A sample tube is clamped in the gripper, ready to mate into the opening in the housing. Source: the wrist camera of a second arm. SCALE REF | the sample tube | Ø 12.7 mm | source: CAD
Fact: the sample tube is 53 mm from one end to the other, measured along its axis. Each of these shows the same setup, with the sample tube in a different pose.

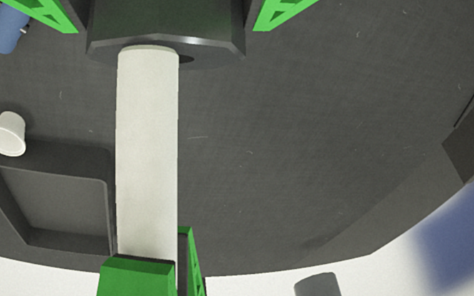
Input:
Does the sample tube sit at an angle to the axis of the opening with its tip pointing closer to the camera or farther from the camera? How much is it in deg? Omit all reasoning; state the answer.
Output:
1° farther

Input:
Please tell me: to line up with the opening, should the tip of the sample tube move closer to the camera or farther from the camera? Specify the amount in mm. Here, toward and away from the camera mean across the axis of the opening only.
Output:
14.1 mm farther

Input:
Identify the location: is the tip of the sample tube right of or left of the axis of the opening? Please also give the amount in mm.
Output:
4.4 mm left

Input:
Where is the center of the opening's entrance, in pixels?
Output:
(167, 59)

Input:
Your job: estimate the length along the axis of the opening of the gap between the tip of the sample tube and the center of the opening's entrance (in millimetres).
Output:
1.2

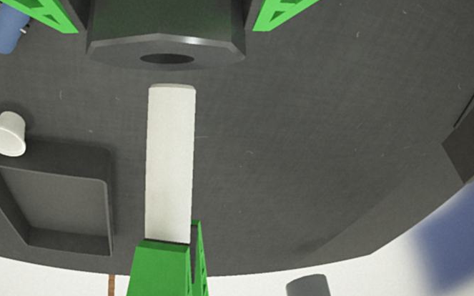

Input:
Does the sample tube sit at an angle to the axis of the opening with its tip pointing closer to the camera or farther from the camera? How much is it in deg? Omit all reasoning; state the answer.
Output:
0°

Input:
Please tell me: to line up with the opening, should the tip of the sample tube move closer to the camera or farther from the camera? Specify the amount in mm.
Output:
5.9 mm closer

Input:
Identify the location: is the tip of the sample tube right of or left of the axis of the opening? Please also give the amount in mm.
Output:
1.5 mm right

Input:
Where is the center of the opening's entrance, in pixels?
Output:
(167, 59)

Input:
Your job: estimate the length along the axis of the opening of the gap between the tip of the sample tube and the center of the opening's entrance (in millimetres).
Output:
6.3

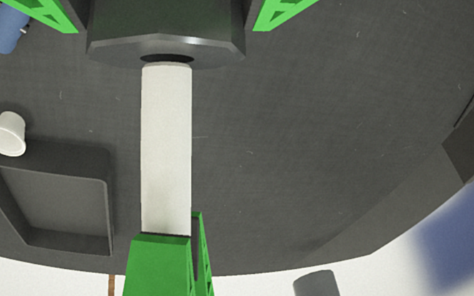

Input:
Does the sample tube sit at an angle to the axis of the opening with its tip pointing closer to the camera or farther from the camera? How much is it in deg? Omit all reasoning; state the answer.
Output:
0°

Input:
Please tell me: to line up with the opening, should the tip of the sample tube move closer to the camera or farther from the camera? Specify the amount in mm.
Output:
0.0 mm

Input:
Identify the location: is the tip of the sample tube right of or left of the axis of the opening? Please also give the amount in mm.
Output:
0.0 mm

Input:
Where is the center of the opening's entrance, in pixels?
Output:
(167, 59)

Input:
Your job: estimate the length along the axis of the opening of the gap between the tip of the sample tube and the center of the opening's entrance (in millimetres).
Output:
1.7

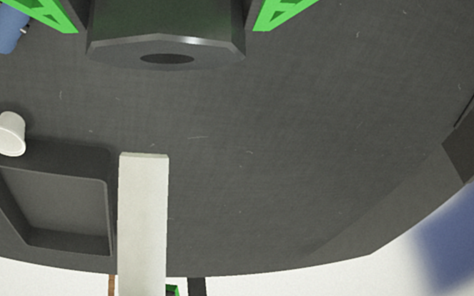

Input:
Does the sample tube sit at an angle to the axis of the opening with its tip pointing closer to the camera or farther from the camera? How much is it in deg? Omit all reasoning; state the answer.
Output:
6° farther

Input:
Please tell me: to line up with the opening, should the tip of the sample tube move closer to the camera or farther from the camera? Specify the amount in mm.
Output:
1.7 mm closer

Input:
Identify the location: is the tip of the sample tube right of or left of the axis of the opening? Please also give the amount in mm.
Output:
5.5 mm left

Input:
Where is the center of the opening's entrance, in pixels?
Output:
(167, 59)

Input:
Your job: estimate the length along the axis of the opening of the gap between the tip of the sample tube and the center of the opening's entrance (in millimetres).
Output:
24.2

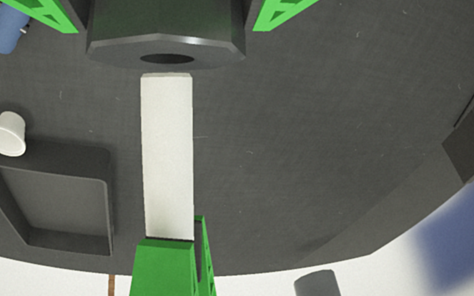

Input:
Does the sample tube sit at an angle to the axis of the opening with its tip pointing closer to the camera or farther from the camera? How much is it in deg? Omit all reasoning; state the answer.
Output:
6° closer

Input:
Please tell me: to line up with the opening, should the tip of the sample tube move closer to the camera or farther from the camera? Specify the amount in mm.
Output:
2.2 mm farther

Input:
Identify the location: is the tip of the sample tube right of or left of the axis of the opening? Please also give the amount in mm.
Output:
0.2 mm left

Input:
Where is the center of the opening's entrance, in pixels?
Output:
(167, 59)

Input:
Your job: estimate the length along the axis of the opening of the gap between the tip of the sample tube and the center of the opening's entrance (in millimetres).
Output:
4.1

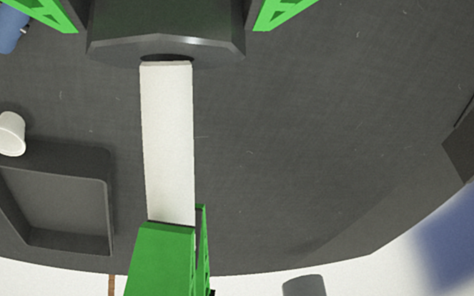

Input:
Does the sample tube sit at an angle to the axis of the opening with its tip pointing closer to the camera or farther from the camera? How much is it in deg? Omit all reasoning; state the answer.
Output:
11° closer

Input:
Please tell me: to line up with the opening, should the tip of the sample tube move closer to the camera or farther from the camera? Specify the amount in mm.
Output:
4.2 mm farther

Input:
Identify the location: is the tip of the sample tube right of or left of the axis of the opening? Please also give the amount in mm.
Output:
0.4 mm left

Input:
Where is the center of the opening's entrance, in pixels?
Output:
(167, 59)

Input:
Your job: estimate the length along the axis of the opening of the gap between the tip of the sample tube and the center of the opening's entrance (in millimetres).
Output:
1.3

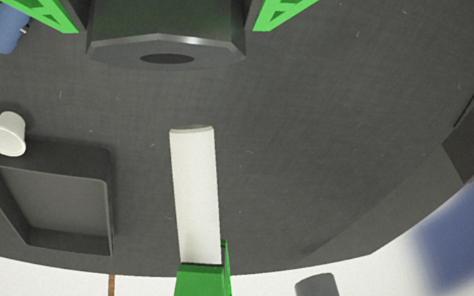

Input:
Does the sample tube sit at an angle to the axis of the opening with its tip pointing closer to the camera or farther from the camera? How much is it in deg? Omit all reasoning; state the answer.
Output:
5° closer

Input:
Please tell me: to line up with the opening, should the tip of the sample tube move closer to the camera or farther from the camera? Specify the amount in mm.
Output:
10.8 mm closer

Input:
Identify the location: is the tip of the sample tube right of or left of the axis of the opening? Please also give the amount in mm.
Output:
6.7 mm right

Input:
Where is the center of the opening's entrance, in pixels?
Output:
(167, 59)

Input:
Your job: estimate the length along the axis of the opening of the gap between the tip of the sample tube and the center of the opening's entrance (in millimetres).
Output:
17.5

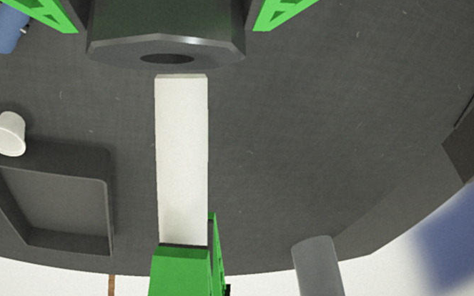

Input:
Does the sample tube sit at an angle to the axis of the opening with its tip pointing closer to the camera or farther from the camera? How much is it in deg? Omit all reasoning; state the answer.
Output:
8° closer

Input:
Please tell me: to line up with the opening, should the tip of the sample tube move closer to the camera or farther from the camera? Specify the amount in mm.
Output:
4.9 mm farther

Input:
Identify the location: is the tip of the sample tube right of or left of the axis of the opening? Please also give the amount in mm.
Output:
3.5 mm right

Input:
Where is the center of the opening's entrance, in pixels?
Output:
(167, 59)

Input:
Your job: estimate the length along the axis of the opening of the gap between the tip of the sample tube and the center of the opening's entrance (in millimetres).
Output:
4.5
